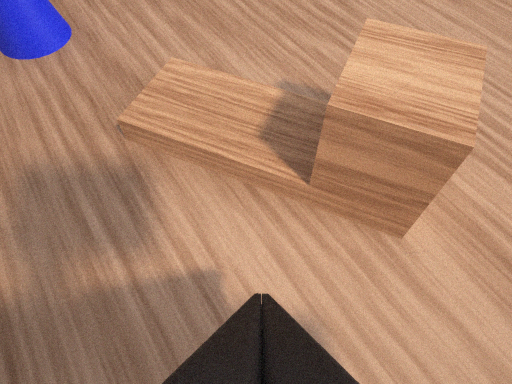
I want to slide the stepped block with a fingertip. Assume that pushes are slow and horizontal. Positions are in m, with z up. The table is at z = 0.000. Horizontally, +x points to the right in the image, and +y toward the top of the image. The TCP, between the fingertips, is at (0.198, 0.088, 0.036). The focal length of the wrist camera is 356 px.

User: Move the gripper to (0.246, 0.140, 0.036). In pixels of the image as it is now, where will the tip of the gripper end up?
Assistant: (391, 157)

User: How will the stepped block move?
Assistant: It slides, and turns counterclockwise by about 10° (seen from above).

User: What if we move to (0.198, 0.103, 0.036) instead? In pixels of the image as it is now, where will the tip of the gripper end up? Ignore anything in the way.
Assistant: (261, 250)

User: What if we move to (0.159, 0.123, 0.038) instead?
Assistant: (147, 195)

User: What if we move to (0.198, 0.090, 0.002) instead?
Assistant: (260, 320)

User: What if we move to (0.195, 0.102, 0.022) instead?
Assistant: (254, 271)

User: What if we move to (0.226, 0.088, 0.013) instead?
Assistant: (343, 317)
